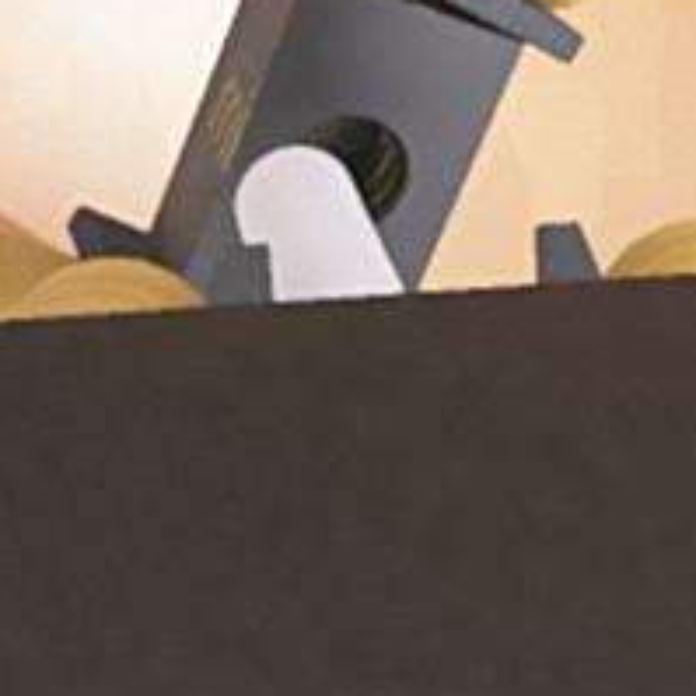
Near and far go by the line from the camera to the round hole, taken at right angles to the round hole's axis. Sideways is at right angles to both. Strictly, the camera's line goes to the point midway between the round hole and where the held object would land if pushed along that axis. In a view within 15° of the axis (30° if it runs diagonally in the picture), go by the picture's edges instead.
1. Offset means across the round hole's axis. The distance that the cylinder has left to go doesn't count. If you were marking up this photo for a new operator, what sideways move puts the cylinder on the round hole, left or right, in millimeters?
Right, 3.9 mm
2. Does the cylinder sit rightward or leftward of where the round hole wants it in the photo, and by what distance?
Leftward, 3.9 mm
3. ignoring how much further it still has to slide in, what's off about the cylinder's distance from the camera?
it's too close
